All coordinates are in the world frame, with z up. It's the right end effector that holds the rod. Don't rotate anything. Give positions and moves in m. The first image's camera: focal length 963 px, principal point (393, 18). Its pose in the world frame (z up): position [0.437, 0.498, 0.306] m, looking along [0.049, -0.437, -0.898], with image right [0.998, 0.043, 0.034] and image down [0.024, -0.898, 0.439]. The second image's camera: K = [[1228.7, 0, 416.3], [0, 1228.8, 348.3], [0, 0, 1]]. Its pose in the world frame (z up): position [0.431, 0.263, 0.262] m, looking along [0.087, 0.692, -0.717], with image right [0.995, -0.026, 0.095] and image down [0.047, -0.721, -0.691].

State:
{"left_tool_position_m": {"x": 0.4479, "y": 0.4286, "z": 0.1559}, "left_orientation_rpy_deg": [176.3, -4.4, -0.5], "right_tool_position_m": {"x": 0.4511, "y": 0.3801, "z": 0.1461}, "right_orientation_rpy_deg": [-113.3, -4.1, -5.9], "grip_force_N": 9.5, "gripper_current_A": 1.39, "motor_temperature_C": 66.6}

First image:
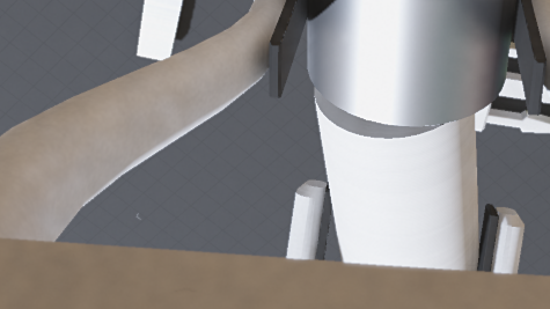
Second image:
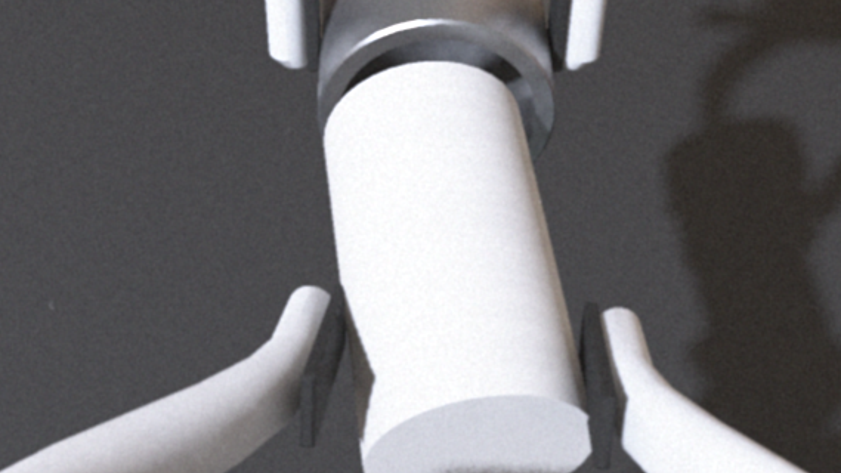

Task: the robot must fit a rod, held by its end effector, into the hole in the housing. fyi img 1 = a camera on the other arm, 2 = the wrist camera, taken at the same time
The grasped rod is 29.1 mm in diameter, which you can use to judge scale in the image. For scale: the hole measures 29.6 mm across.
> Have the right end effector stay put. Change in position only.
{"x": 0.0000, "y": 0.0000, "z": 0.0000}

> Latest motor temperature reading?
66.6 C

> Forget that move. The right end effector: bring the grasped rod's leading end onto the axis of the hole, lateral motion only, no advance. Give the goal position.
{"x": 0.4533, "y": 0.3801, "z": 0.1460}
